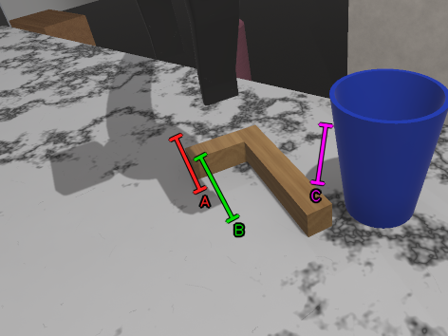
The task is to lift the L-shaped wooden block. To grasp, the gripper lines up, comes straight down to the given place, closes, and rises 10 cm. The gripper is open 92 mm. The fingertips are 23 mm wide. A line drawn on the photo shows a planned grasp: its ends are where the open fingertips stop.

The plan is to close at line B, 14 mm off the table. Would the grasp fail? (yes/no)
yes
